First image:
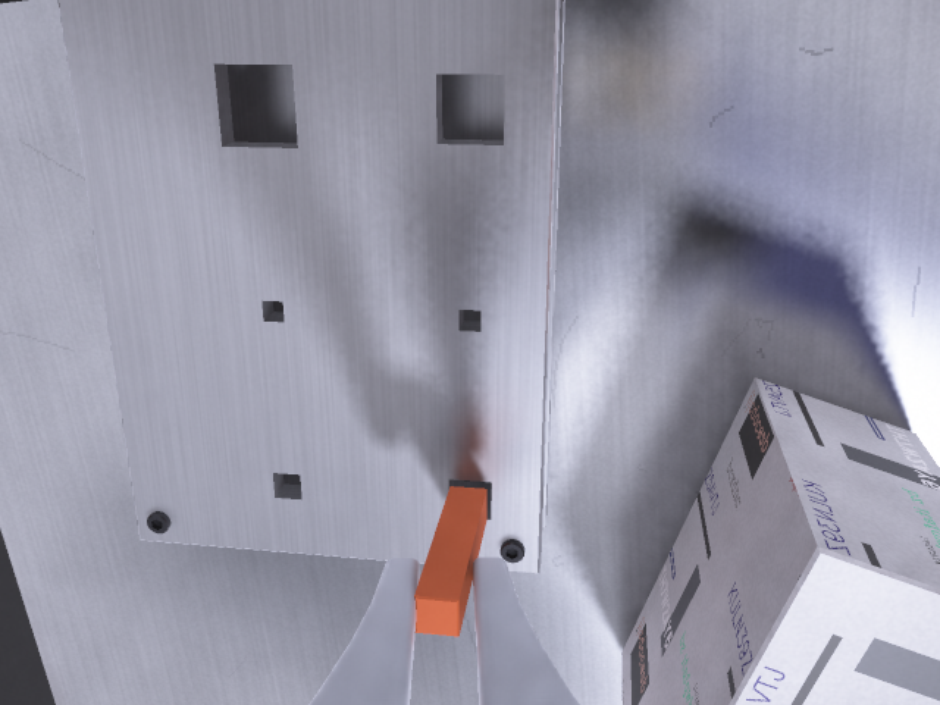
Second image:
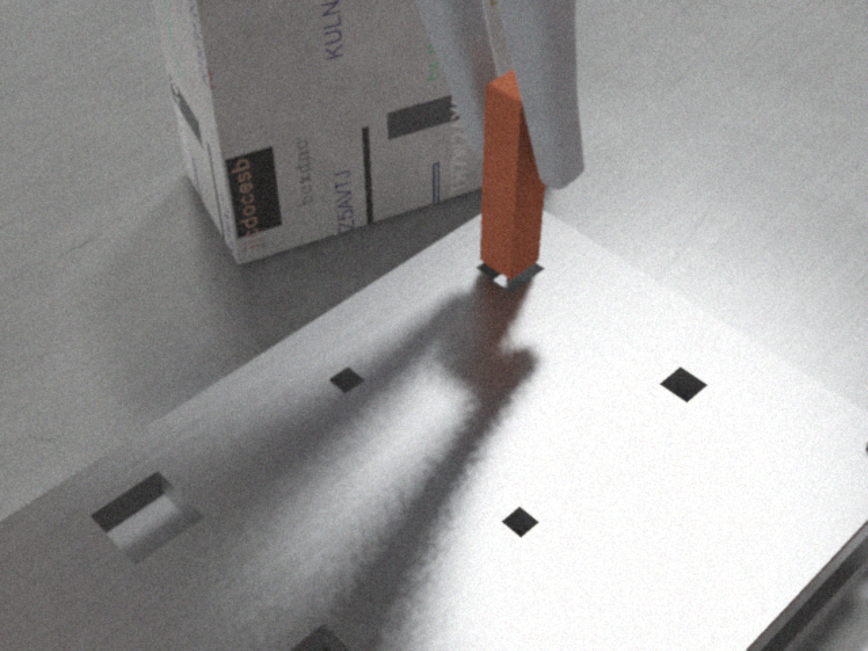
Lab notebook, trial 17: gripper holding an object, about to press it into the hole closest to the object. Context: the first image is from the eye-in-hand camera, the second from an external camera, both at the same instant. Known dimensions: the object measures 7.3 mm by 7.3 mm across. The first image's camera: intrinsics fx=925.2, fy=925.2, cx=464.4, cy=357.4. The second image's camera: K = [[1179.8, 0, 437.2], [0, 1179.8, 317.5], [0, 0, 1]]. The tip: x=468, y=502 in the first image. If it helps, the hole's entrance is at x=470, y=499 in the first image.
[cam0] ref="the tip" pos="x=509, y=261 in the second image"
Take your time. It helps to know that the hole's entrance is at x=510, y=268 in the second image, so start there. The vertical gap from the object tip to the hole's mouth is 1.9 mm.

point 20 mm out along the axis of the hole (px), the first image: x=454, y=556
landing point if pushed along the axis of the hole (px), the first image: x=470, y=498
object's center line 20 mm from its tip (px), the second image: x=514, y=169
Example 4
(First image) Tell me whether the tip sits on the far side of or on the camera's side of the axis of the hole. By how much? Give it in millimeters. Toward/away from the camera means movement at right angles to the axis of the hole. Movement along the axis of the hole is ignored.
0.4 mm to the camera's side
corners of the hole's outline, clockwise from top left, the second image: x=476, y=267, x=509, y=245, x=544, y=268, x=511, y=291
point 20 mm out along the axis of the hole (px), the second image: x=515, y=177
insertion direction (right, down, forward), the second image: [0.00, 0.71, 0.71]
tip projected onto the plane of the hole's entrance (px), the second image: x=508, y=269
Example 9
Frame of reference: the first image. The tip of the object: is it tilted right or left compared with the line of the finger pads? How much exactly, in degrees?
9° right
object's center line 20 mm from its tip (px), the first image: x=452, y=560
